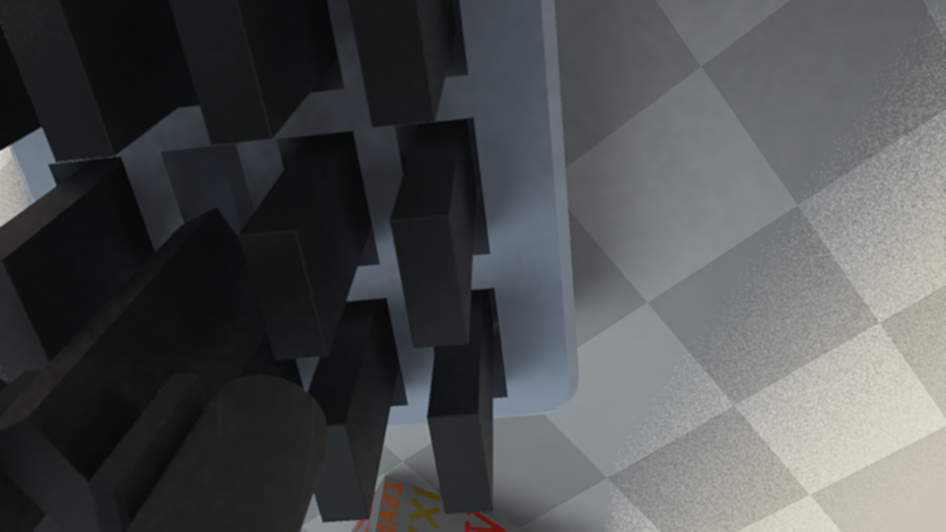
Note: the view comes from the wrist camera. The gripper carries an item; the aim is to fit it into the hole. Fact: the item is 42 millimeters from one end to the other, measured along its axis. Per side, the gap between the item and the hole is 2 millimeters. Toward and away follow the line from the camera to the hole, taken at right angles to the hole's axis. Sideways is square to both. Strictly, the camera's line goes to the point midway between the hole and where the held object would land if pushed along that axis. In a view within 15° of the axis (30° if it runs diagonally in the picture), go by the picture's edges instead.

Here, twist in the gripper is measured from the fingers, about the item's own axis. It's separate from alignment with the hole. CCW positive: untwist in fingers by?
-28°

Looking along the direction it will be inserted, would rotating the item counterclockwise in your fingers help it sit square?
No

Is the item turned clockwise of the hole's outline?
No.

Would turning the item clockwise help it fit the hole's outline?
Yes.

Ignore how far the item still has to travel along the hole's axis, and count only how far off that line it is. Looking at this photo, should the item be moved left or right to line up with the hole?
It should be moved left.

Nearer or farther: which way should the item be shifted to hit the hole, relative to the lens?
Nearer
